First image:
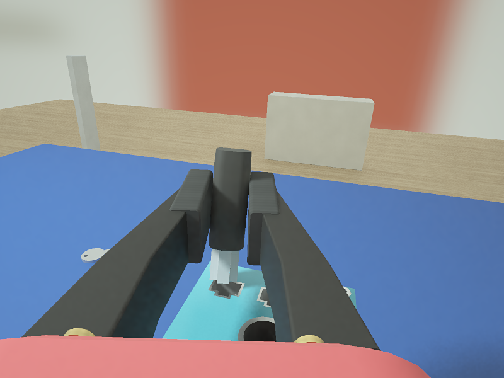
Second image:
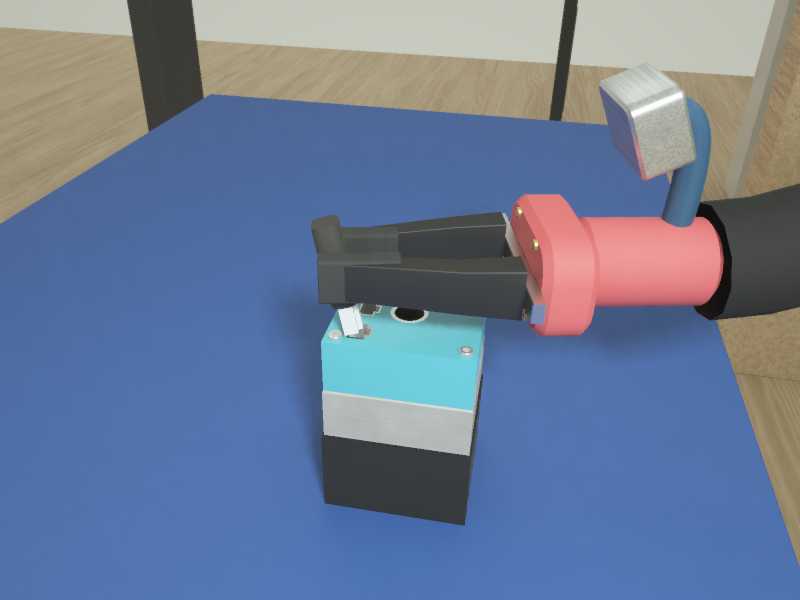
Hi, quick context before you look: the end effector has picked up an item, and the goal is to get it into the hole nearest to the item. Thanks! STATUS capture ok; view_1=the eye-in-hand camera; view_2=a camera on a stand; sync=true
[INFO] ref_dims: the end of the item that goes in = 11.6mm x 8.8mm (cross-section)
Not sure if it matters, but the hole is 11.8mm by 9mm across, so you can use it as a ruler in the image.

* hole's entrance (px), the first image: (226, 286)
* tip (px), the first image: (223, 277)
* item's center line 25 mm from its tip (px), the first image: (228, 222)
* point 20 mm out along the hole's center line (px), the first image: (226, 247)
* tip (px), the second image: (351, 328)
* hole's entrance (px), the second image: (358, 330)
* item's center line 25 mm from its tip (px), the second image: (340, 282)
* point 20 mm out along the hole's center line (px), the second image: (358, 294)
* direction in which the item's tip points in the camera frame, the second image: [0.18, 0.86, 0.47]
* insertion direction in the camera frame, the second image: [-0.02, 0.86, 0.52]
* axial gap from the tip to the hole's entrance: 2.3 mm
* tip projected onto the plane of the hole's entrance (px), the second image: (351, 332)
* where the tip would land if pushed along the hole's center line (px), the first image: (223, 281)
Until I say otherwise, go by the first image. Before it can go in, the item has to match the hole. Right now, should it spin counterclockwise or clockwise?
clockwise
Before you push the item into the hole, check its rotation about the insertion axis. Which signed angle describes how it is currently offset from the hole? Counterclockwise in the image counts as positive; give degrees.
+14°
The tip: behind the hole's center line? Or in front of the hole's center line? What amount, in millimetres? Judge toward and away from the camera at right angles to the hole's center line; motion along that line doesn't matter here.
3.3 mm behind
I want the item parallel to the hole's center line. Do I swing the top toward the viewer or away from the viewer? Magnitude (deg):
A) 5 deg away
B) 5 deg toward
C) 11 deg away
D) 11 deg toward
D
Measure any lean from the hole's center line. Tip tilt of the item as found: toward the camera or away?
As found, the tip is tilted 11° toward the camera.
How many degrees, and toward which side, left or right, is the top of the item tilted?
4 degrees, right
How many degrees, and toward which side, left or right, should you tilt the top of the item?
4 degrees, left
